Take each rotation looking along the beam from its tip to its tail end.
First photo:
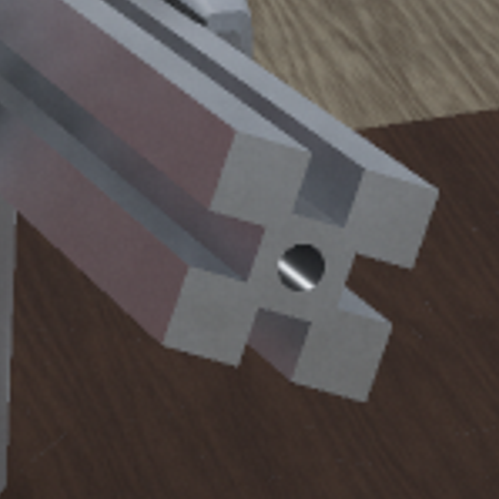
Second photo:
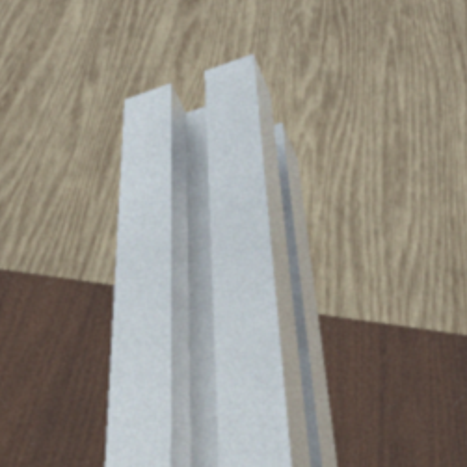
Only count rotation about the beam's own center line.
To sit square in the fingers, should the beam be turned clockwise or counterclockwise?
counterclockwise
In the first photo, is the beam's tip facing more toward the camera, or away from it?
toward
